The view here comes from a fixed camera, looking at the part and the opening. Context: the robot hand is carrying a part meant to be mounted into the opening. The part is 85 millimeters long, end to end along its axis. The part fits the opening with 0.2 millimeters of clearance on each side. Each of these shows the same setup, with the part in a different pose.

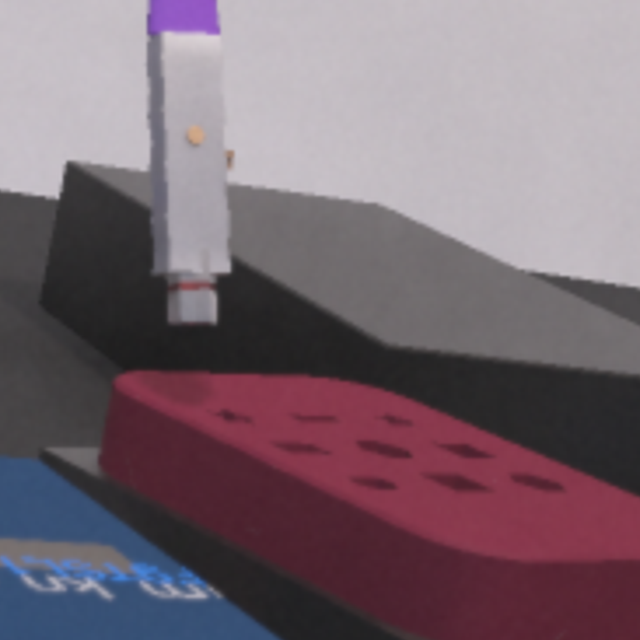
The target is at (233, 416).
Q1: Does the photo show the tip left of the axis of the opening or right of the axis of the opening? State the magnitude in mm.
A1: 7.5 mm left

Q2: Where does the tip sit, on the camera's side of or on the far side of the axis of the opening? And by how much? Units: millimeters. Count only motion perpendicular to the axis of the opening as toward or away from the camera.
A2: 6.2 mm to the camera's side

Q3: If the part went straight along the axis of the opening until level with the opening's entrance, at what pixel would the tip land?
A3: (175, 414)

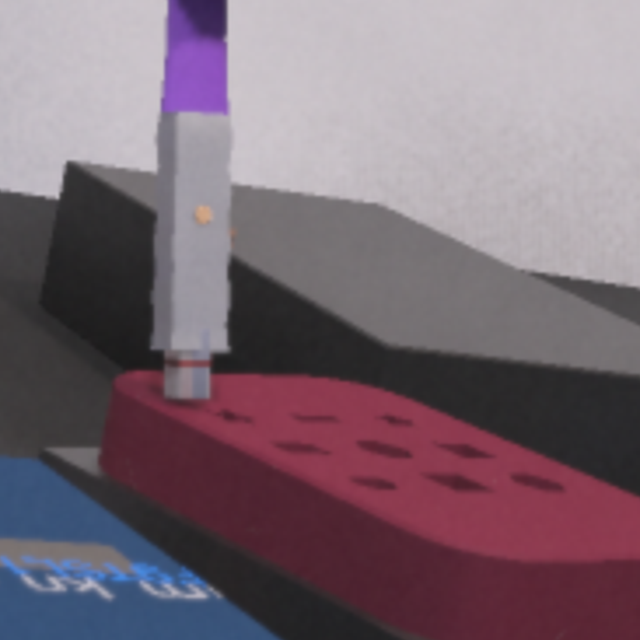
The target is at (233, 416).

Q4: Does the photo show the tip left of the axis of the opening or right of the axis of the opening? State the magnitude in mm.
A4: 6.3 mm left

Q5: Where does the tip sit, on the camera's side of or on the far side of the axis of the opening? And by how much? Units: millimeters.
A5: 0.4 mm to the far side

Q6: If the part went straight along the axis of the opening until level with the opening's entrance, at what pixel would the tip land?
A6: (187, 406)
